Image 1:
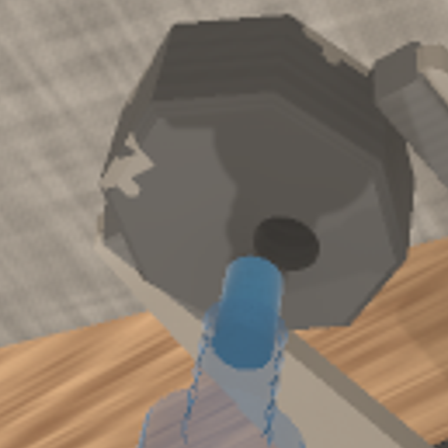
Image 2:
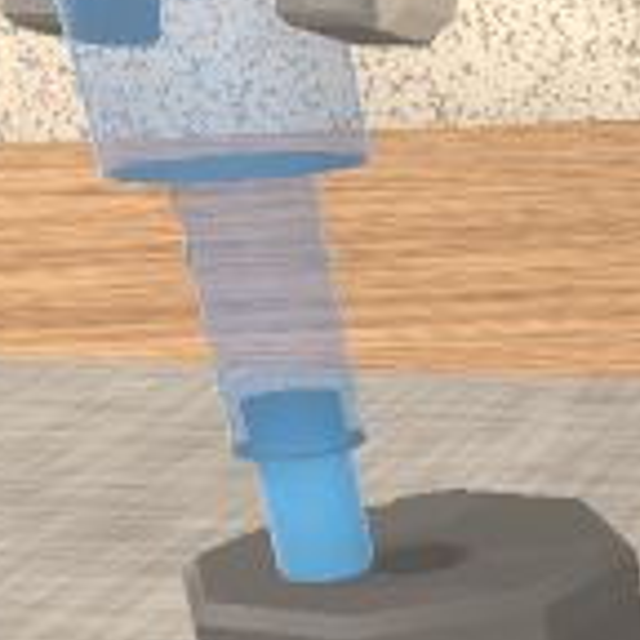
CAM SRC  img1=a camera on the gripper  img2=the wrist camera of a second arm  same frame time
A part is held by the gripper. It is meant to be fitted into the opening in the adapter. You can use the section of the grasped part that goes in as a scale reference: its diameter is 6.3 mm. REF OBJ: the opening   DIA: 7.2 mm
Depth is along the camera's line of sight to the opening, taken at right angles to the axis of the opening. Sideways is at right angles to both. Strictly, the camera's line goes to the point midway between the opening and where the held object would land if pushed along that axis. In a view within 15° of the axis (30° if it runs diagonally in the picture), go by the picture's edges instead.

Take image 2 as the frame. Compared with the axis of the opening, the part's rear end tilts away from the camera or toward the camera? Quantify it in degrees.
toward, 0.4°

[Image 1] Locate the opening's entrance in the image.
[286, 244]

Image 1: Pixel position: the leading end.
[255, 277]

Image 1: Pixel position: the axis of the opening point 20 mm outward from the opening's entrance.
[264, 366]

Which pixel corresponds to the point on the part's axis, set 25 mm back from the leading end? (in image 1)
[227, 434]

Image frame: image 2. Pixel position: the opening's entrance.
[419, 558]

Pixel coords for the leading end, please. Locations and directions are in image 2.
[327, 568]

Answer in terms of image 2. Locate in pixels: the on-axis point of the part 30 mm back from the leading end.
[225, 104]

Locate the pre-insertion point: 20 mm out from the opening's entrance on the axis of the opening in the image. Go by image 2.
[361, 266]

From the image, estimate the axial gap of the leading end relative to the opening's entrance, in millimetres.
0.2 mm

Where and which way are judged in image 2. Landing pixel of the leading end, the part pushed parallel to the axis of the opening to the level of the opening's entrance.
[328, 570]

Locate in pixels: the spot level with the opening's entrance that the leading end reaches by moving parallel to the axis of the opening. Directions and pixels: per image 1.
[255, 276]
